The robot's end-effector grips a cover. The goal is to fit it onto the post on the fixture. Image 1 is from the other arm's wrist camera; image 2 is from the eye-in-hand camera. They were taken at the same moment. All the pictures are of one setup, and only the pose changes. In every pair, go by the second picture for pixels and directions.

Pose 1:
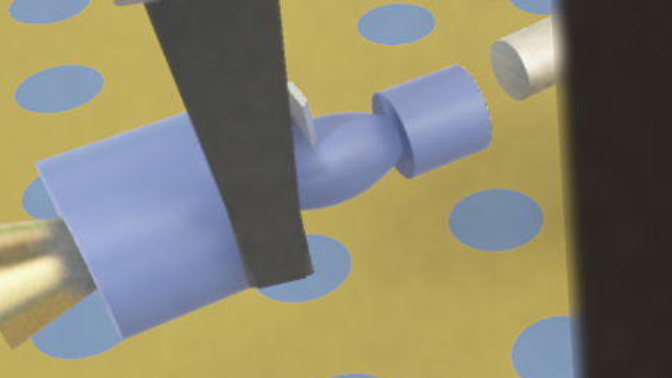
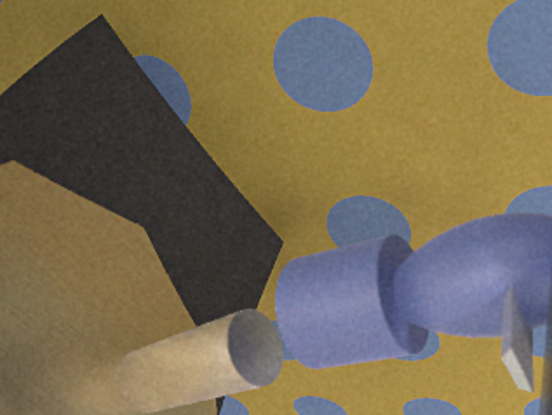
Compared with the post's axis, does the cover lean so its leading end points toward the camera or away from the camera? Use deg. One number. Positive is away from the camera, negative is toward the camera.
-5

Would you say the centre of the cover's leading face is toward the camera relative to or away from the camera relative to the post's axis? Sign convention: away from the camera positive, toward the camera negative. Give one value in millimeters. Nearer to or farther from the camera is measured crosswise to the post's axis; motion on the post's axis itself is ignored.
3.5

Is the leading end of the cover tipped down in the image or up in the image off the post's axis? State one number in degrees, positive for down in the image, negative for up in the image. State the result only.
-5

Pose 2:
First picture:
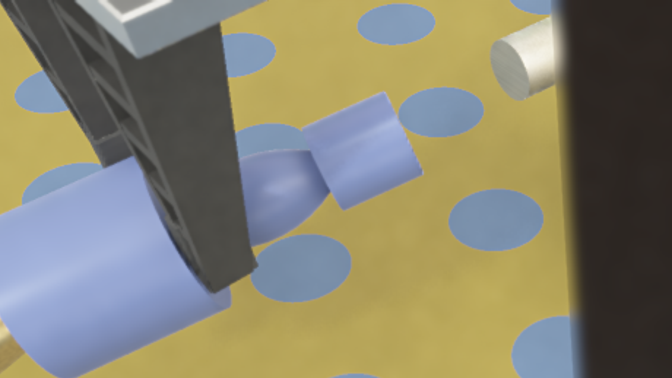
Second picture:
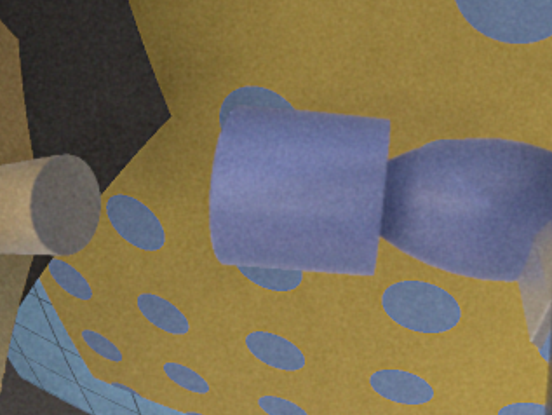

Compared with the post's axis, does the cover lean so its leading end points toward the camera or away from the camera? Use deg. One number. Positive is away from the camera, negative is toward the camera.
-23

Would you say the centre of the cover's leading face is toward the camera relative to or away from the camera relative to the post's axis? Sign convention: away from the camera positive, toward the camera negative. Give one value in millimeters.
4.4

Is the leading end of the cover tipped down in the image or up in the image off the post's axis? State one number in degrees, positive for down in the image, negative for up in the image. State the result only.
-6

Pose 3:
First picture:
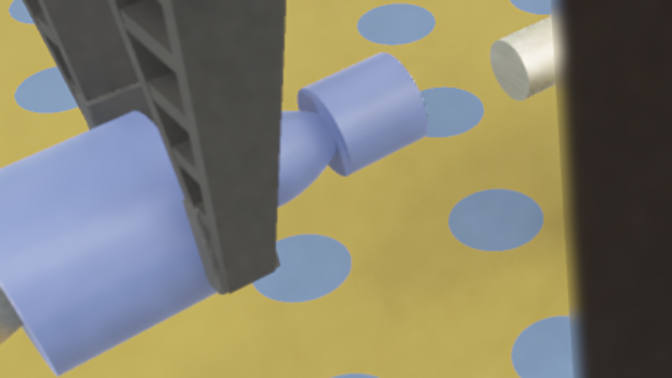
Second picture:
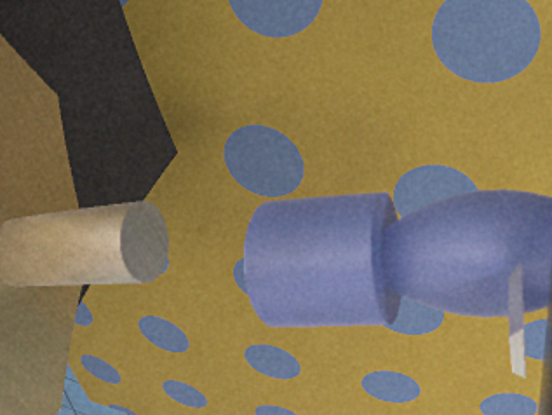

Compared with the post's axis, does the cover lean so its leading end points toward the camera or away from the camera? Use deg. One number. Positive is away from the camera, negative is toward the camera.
-2

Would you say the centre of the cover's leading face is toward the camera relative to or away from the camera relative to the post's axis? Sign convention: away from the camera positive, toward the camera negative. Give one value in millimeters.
-0.4

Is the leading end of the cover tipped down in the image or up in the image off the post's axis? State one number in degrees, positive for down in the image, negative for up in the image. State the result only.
1

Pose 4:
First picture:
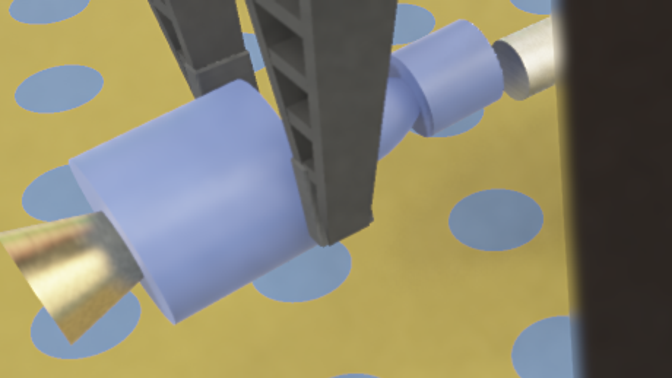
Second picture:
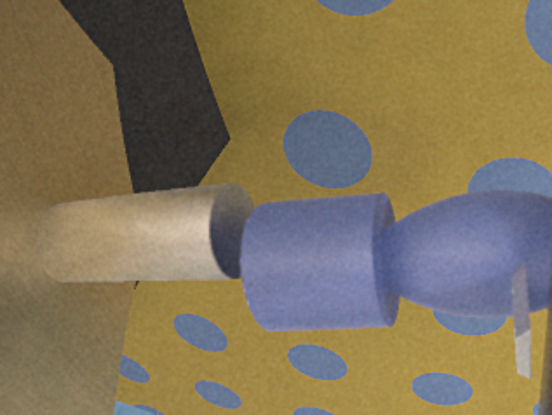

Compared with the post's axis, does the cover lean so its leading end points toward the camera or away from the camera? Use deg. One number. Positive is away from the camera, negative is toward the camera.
-5

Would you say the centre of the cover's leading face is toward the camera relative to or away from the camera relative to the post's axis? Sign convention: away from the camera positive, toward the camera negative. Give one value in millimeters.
3.8

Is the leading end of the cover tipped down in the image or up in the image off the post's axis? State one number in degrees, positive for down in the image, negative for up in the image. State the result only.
2

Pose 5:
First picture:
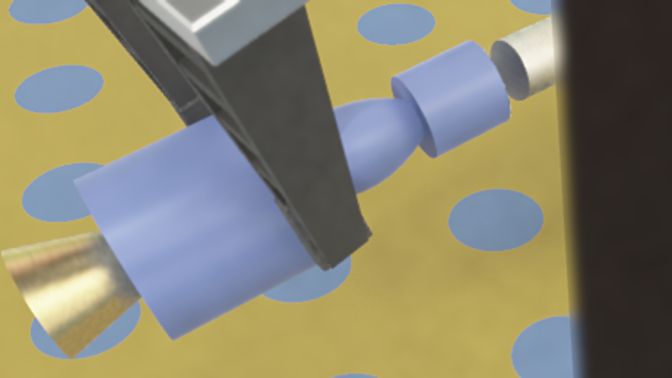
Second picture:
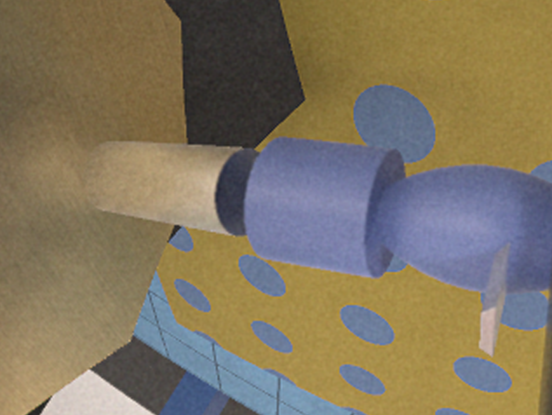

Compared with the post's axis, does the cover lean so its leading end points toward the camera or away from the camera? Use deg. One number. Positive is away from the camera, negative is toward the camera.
-11

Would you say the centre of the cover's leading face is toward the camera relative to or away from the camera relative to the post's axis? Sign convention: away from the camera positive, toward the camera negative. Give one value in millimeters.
2.0

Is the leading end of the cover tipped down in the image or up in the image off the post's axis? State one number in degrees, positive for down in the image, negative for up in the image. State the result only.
0
